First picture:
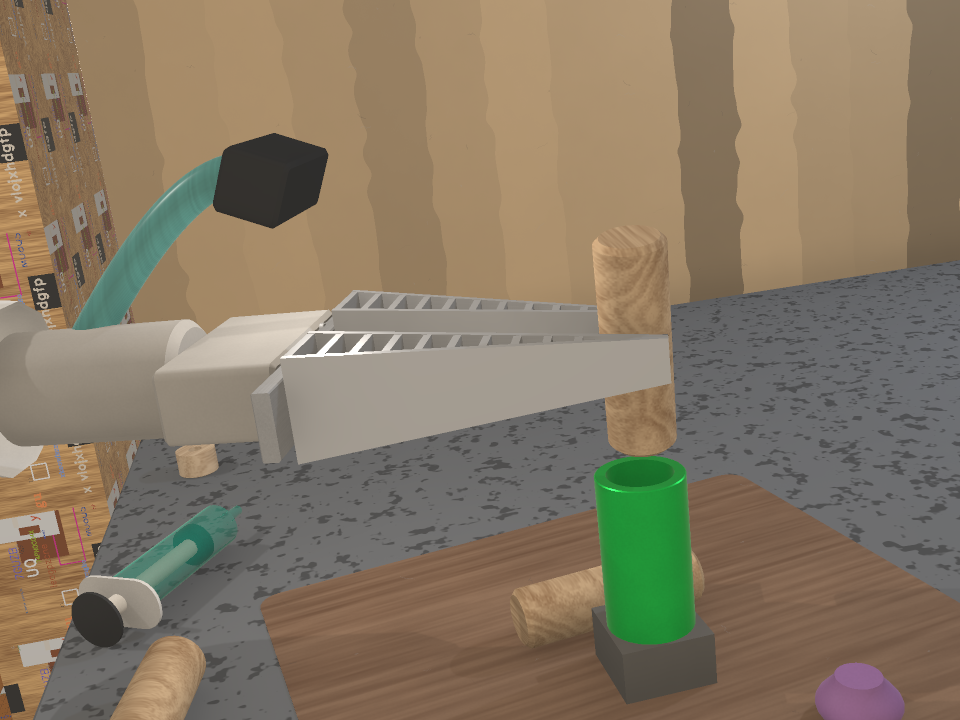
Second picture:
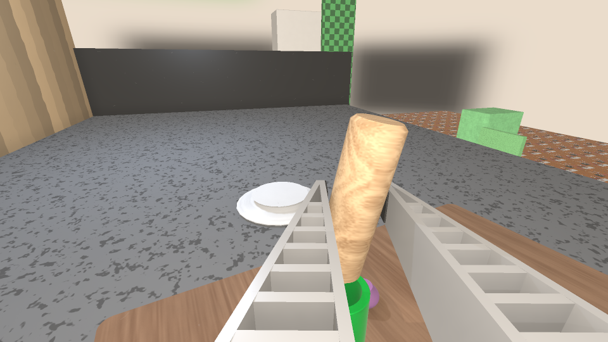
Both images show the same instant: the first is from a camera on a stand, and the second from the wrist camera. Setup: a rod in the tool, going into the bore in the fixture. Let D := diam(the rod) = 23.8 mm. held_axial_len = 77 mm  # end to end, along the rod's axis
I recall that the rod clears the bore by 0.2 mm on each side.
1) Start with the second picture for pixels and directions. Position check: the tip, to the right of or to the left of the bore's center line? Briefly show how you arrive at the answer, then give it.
Tip at (336, 268), bore at (338, 288)
Gap along the axis ≈ 11.2 mm
Pushed straight in, it lands at (335, 285)
Its miss has a component of 2.8 px to the left
Scale that way ≈ 1.94 px/mm
Offset = 2.8 / 1.94 = 1.4 mm
Answer: left

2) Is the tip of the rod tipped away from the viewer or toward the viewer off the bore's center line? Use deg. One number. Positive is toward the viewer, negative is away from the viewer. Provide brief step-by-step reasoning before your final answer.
Tip at (336, 268)
50 mm back along its center line: (362, 179)
If it were straight, that would be at (341, 178)
The difference has a component of 1.6 px away from the viewer
At about 0.88 px/mm, that's 1.6 / 0.88 = 1.8 mm
Its top leans asin(1.8 / 50) = 2° that way, so its tip points toward the viewer
Answer: 2

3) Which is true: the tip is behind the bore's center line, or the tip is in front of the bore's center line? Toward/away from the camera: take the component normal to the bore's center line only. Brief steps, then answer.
The second picture: tip at (336, 268), bore at (338, 288)
The first picture: tip at (642, 441), bore at (639, 472)
Let g be the gap along the axis, d the offset away from the second picture's camera, and s the offset to the right in the second picture
s ≈ -1.5 mm
In the second picture it looks 9.1 mm out along the axis: 0.71 g + 0.7 d = 9.1
In the first picture it looks 1.8 mm across the axis (right is positive): 0.99 d - 0.17 s = 1.8
Solving: g = 11.3 mm, d = 1.6 mm
Answer: behind

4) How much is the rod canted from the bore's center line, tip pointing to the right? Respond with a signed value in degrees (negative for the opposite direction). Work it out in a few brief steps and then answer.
Tip at (336, 268)
50 mm back along its center line: (362, 179)
If it were straight, that would be at (341, 178)
The difference has a component of 21.1 px to the right
At about 2.3 px/mm, that's 21.1 / 2.3 = 9.2 mm
Its top leans asin(9.2 / 50) = 11° that way, so its tip points to the left
Answer: -11
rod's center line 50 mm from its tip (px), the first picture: (634, 313)
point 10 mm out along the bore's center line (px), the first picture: (637, 446)
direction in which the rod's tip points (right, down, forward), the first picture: [0.13, 0.88, 0.46]
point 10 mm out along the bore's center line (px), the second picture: (339, 273)
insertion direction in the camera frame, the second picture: [0.00, 0.93, 0.38]
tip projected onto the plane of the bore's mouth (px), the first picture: (644, 471)

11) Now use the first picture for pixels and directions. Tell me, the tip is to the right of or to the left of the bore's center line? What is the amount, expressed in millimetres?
right, 1.8 mm

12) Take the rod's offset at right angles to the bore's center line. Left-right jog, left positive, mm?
1.8 mm
